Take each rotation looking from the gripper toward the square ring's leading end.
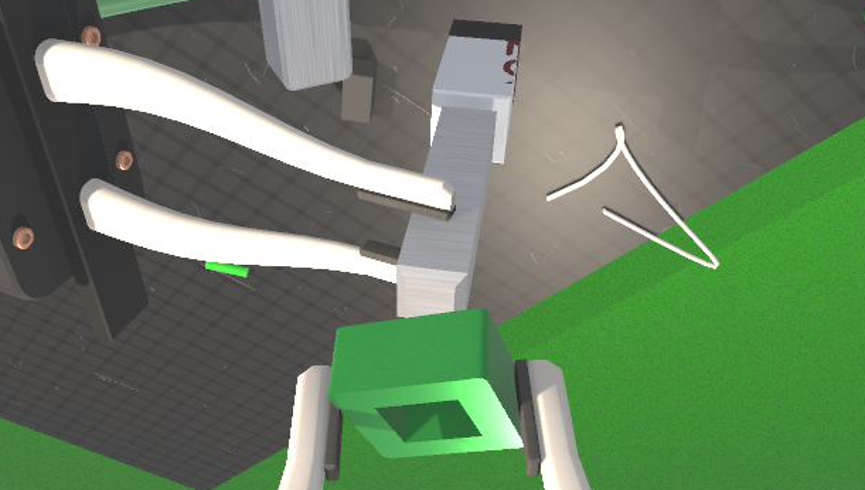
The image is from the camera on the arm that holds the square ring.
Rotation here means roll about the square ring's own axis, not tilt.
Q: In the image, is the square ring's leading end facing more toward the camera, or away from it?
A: Away
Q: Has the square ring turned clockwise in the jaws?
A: No
